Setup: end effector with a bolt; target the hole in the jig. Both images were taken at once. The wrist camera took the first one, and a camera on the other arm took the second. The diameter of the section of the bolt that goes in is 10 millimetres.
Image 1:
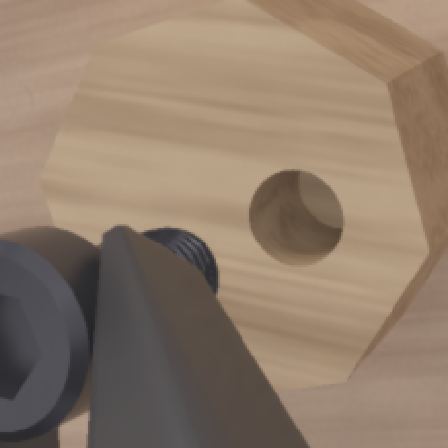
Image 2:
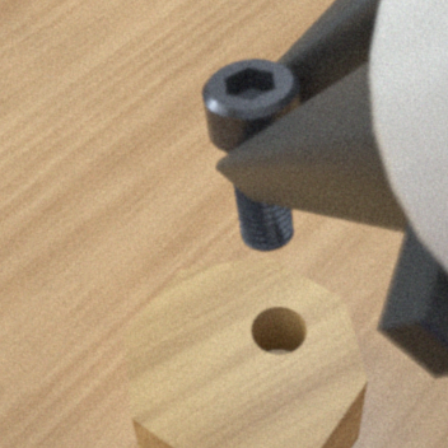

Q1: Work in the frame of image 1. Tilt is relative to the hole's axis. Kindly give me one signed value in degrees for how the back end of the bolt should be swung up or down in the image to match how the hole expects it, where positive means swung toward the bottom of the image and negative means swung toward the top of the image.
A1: +8°
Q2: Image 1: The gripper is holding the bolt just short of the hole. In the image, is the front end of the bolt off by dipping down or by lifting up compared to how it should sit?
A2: down
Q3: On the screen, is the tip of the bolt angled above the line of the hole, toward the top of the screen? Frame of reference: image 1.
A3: No
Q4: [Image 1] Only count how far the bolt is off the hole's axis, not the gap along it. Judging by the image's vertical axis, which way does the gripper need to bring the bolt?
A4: Down
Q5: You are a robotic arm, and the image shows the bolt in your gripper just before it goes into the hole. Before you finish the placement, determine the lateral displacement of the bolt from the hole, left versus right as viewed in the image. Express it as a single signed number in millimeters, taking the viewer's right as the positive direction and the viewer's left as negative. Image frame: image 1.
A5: -1.3 mm
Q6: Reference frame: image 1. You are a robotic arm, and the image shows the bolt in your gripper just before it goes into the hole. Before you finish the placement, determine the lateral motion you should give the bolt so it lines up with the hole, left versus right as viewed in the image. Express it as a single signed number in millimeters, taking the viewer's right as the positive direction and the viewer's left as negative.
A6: +1.3 mm
